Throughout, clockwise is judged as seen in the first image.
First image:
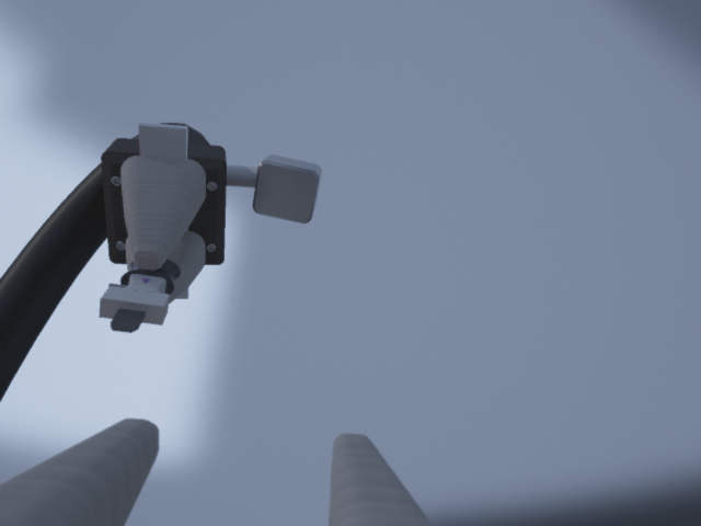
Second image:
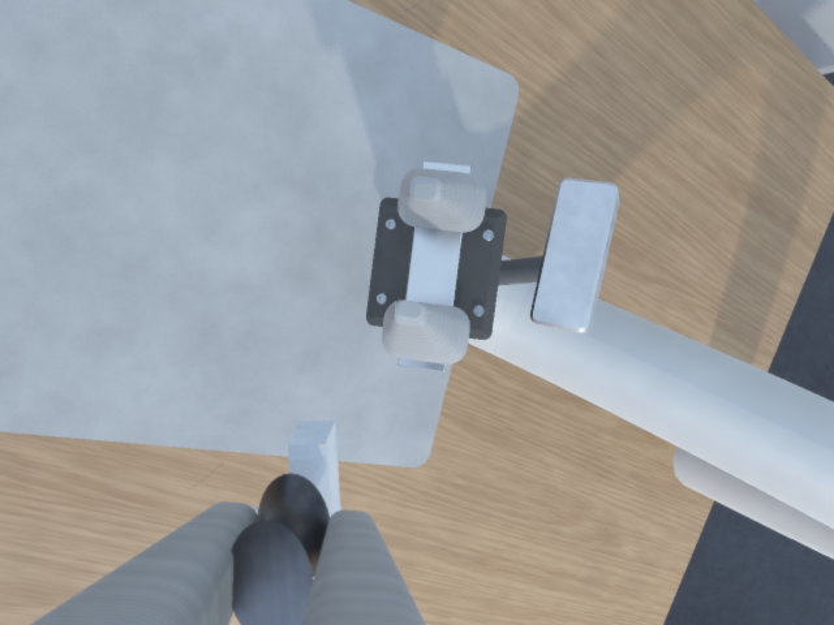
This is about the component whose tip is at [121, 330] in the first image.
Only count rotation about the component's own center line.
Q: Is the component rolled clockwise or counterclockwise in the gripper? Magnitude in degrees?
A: Clockwise, 6.8 degrees

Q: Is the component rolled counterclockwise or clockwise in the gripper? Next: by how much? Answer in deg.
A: Clockwise, 6.8 degrees

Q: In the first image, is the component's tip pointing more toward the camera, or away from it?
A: Toward
